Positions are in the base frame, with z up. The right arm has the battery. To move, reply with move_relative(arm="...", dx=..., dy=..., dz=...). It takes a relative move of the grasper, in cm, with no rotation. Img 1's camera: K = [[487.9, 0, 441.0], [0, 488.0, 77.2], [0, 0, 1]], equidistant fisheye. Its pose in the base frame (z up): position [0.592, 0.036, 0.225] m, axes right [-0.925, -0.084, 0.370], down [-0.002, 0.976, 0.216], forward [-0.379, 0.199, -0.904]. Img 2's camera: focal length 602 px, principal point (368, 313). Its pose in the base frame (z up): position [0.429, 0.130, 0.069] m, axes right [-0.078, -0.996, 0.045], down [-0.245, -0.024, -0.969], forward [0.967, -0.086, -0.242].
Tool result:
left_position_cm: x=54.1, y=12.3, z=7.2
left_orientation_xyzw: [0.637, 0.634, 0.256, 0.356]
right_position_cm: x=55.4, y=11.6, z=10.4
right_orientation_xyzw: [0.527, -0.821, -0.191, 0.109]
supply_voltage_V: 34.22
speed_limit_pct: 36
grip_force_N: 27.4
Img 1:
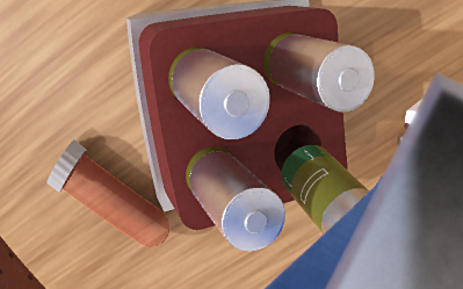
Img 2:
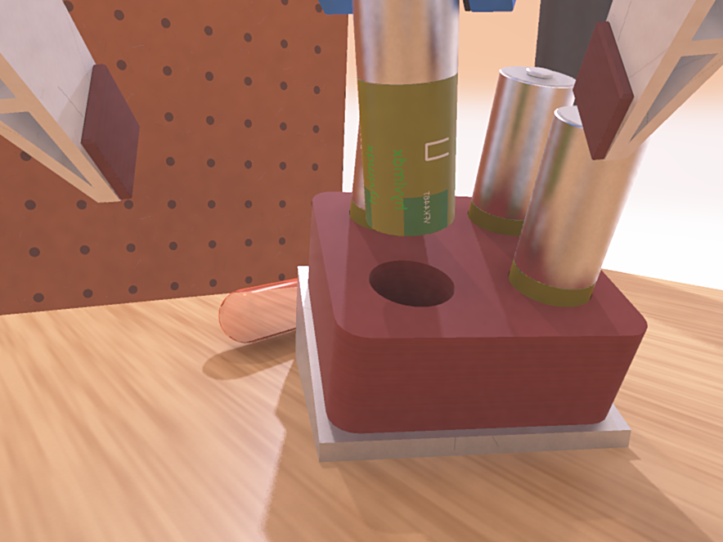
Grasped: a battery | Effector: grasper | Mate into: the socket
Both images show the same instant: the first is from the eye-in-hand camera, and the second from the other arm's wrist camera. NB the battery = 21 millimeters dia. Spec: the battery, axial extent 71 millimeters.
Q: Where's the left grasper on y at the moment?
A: 12.3 cm
